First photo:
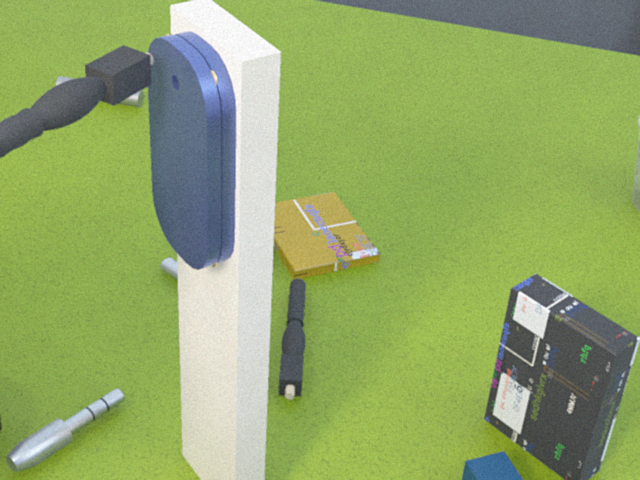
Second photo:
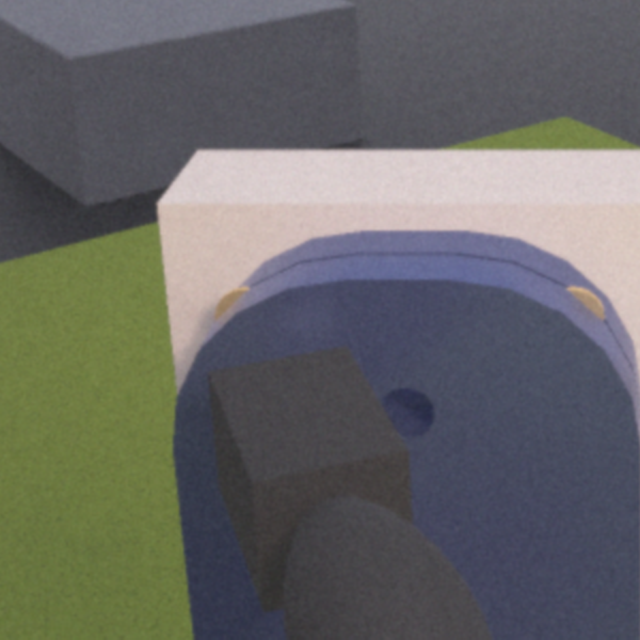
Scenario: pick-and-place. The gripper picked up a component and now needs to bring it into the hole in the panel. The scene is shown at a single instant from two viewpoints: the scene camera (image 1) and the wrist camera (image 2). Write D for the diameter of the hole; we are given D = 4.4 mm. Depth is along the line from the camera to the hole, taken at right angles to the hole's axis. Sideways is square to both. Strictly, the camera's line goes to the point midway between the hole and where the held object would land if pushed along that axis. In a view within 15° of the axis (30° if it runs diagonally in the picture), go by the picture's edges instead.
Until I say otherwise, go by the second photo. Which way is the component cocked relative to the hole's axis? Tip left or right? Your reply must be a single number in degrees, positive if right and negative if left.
-22
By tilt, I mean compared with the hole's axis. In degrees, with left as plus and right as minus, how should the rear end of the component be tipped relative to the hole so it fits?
+22°
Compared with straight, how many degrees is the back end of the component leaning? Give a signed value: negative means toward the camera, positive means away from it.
-9°
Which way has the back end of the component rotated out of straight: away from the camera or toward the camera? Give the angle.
Toward the camera, 9°
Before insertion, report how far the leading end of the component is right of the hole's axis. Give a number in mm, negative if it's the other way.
-10.5
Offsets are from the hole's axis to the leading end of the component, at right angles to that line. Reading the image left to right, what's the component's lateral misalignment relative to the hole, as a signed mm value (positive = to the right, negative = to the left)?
-10.5 mm
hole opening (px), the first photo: [175, 82]
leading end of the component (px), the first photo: [148, 58]
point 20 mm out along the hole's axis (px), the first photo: [112, 98]
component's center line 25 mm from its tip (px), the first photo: [90, 90]
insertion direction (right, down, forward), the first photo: [0.83, -0.29, 0.48]
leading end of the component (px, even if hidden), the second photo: [269, 386]
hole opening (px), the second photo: [406, 413]
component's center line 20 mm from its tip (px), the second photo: [331, 520]
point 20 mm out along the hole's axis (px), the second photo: [364, 560]
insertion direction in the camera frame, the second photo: [0.00, -0.33, 0.94]
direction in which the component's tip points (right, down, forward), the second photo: [-0.40, -0.30, 0.87]
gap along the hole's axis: 3.6 mm
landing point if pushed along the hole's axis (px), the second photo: [279, 364]
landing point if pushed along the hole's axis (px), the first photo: [159, 56]
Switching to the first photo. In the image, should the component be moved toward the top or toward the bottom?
Bottom
